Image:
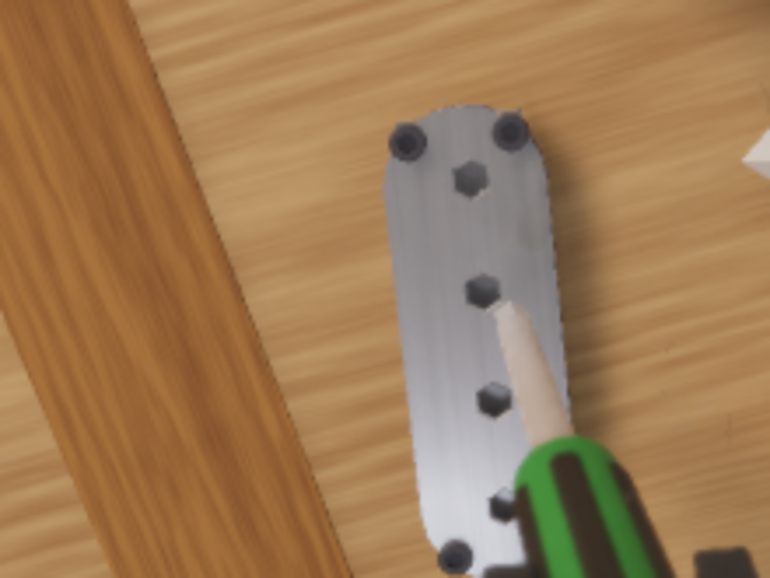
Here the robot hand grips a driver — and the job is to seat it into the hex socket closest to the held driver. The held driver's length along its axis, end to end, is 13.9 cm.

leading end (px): (511, 317)
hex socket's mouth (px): (483, 292)
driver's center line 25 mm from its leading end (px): (524, 356)
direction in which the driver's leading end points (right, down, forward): [-0.08, -0.27, 0.96]
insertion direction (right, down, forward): [0.03, -0.22, 0.97]
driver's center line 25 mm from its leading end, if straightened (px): (505, 347)
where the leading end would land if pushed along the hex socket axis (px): (516, 291)
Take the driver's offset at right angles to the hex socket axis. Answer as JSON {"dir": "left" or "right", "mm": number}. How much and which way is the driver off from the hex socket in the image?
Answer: {"dir": "right", "mm": 6.1}
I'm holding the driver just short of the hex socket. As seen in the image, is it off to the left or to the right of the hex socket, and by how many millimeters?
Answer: To the right, 6.1 mm
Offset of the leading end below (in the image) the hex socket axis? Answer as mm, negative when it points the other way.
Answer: -0.1
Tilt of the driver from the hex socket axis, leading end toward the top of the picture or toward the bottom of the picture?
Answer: up
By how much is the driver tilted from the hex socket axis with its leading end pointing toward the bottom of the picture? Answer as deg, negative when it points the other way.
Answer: -3
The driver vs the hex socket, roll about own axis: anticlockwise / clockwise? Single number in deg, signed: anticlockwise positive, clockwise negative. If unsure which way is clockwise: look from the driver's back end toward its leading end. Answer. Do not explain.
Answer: -1
